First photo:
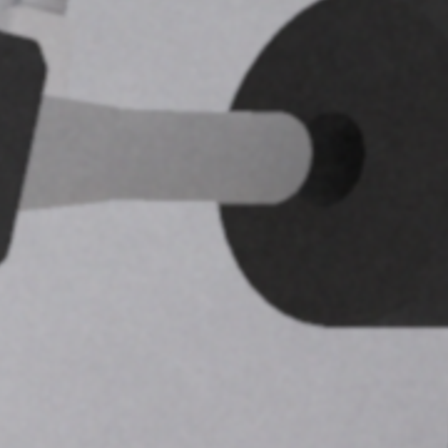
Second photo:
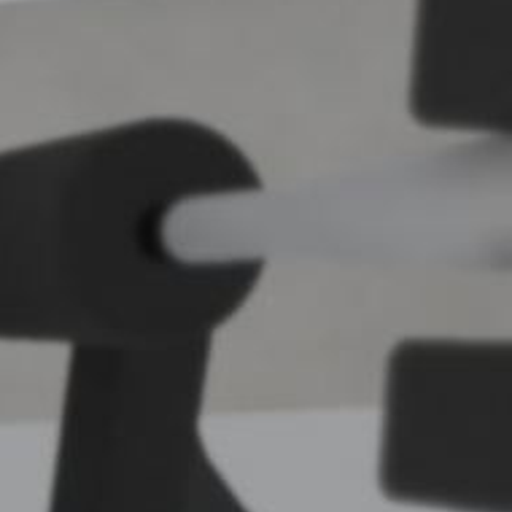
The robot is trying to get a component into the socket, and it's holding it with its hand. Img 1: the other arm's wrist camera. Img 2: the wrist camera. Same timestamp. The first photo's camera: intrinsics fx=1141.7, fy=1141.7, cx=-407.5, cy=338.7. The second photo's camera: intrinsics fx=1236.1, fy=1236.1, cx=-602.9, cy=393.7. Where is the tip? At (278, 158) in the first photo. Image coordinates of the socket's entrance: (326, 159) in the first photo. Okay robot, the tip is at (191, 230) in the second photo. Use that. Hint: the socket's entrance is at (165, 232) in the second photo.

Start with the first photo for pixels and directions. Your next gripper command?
It's lined up and straight, so slide it straight in.
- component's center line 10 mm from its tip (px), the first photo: (62, 153)
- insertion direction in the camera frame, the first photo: [0.99, 0.00, 0.16]
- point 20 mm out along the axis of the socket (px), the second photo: (457, 207)
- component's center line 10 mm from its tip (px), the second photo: (324, 218)
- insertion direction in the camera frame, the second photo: [-0.06, -0.07, 1.00]
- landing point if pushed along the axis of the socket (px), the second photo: (165, 232)
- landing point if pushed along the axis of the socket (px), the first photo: (326, 160)
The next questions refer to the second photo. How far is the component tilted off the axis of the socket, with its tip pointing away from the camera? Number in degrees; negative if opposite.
0
